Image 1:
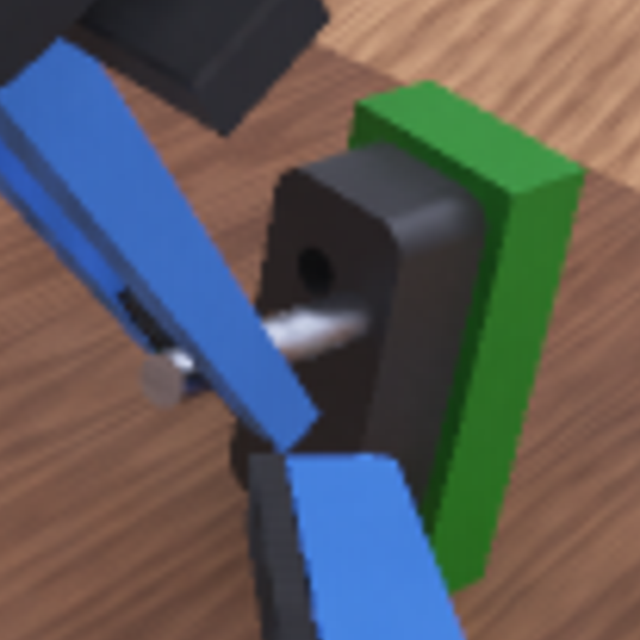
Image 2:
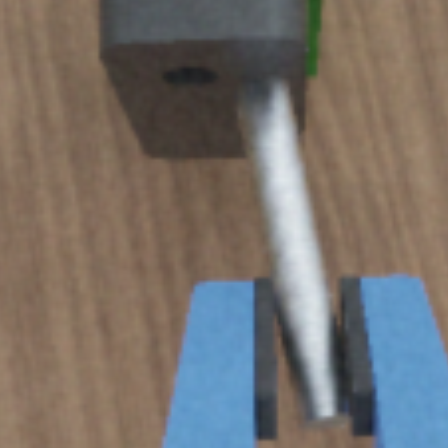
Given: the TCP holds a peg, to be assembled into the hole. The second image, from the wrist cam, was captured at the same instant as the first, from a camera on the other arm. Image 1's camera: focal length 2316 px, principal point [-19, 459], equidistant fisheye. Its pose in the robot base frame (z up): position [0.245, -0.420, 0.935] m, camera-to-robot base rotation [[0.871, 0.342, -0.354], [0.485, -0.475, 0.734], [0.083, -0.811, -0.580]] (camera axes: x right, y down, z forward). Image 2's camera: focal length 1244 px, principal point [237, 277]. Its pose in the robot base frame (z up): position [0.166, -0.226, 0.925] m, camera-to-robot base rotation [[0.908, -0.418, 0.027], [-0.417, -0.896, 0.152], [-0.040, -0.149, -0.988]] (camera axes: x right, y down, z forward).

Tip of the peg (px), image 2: [261, 89]
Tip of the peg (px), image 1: [350, 316]
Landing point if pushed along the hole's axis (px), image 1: [356, 313]
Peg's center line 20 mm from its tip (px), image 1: [255, 348]
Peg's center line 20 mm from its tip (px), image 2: [294, 257]
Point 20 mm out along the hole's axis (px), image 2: [194, 257]
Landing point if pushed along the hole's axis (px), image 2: [260, 79]
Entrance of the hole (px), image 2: [190, 76]
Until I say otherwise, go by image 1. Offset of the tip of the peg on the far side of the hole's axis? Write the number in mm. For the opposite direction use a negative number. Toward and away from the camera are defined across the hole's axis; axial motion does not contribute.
-4
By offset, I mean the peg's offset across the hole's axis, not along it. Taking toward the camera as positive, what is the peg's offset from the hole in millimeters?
4 mm
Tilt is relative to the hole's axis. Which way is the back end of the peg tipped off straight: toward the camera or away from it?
The back end is tipped toward the camera.
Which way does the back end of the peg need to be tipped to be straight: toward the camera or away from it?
The back end needs to be tipped away from the camera.
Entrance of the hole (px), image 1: [315, 271]
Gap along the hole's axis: 1 mm
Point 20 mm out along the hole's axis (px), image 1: [195, 314]
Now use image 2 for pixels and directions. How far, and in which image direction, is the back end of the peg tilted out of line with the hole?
8° to the right
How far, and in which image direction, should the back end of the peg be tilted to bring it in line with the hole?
8° to the left
